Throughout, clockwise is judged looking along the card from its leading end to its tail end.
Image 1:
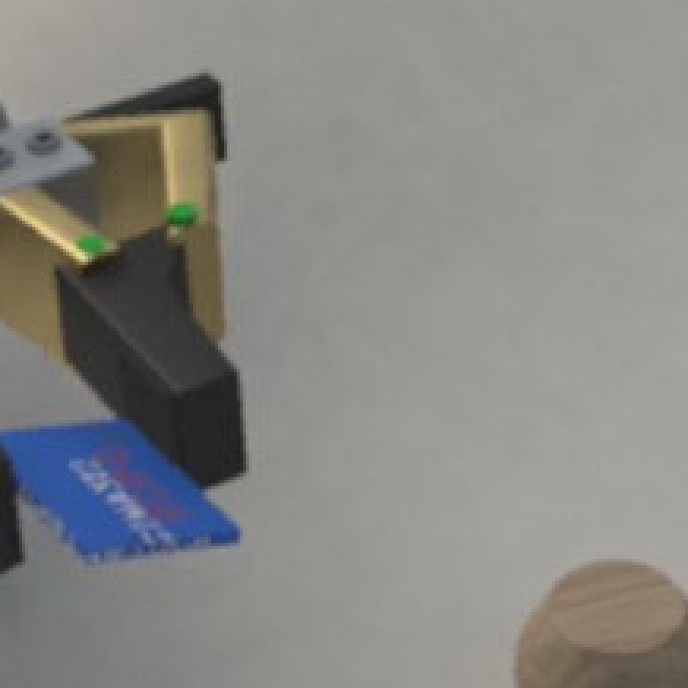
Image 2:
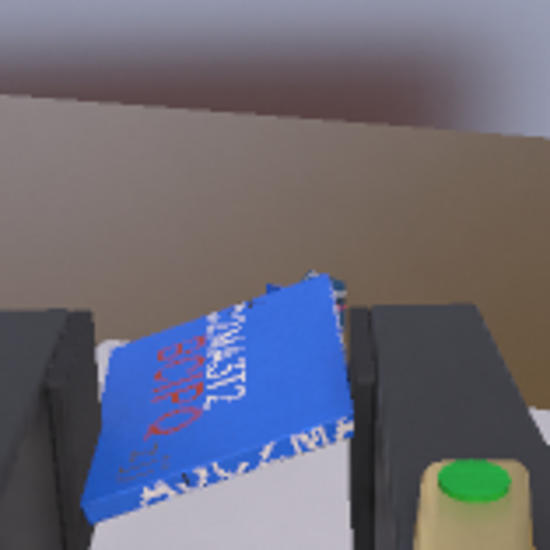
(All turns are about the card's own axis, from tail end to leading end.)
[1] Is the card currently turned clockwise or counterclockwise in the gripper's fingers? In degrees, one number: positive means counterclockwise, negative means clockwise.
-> -19

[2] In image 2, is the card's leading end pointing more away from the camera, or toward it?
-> Away
